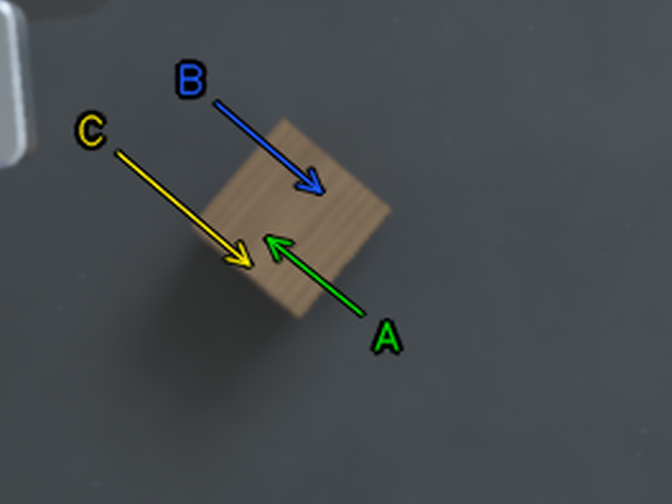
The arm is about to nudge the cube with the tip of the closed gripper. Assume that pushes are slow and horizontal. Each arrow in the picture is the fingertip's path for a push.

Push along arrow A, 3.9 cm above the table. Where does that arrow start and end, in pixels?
From (361, 314) to (268, 238)

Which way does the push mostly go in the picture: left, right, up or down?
left

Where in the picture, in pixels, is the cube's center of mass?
(291, 222)

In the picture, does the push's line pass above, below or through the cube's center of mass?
Below it

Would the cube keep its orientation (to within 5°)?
No
